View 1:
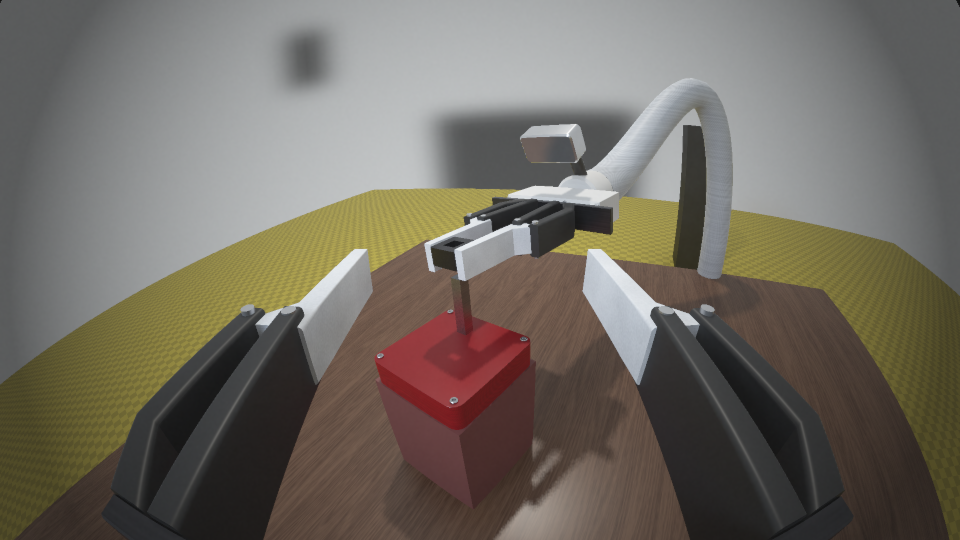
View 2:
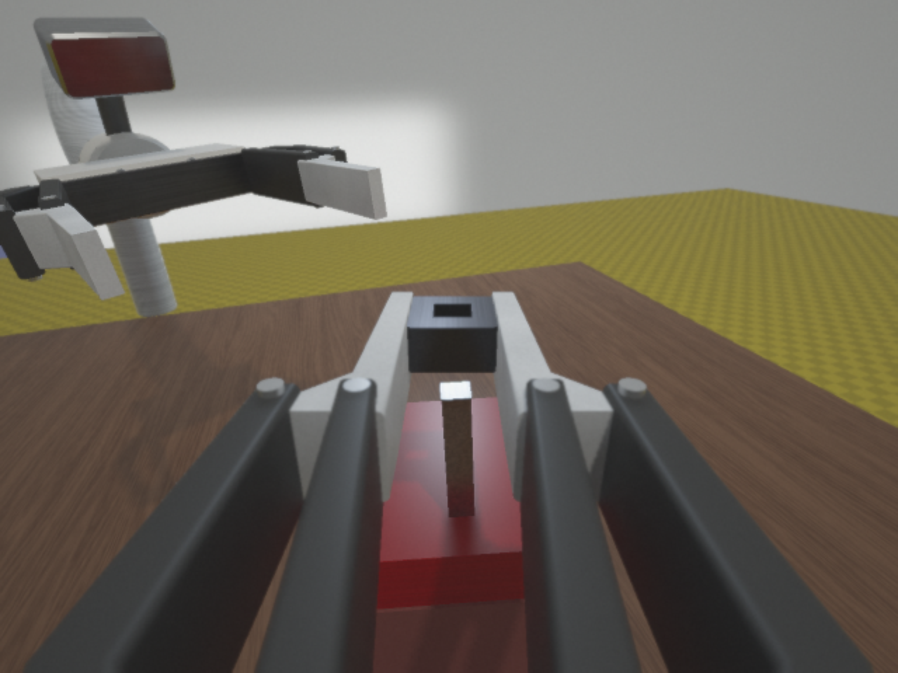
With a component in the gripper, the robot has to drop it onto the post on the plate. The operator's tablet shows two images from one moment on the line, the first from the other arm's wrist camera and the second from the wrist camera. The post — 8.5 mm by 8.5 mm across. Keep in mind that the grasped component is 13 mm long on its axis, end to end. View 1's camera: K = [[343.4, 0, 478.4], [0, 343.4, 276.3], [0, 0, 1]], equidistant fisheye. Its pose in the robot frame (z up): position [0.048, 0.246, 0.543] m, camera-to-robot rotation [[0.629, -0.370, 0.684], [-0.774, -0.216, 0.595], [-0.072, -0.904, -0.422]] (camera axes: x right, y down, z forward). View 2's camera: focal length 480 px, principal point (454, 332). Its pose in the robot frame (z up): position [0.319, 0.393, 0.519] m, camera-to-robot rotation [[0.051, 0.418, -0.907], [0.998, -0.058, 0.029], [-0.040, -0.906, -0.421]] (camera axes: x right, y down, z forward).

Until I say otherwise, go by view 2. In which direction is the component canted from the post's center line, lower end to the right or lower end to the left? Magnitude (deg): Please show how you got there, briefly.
Lower end at (452, 354)
10 mm back along its center line: (452, 321)
If it were straight, that would be at (451, 321)
The difference has a component of 1.5 px to the right
At about 3.66 px/mm, that's 1.5 / 3.66 = 0.4 mm
Its rear end leans asin(0.4 / 10) = 2° that way, so its lower end points to the left
Final answer: left, 2°

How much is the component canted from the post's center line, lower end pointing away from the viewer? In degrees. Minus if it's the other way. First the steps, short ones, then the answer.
If it were straight, the component would be seen about 63° from end-on
It's seen about 64° from end-on
Its rear end leans 64 - 63 = 1° away from the viewer, so its lower end points toward the viewer
Final answer: -1
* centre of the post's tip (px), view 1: (459, 276)
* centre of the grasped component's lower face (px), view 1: (456, 262)
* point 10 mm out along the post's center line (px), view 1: (457, 263)
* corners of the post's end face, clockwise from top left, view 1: (450, 277), (458, 273), (467, 275), (459, 280)
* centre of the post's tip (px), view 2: (455, 390)
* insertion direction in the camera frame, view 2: [0.04, 0.91, 0.42]
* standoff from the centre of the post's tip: 11.1 mm
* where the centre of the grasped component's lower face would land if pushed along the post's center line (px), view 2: (454, 388)
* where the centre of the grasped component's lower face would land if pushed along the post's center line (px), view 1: (458, 277)

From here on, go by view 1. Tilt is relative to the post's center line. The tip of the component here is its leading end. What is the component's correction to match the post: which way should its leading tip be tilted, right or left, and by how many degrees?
Left, 2 degrees

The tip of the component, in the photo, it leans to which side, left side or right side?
right

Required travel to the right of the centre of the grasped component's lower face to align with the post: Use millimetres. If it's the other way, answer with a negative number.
0.7
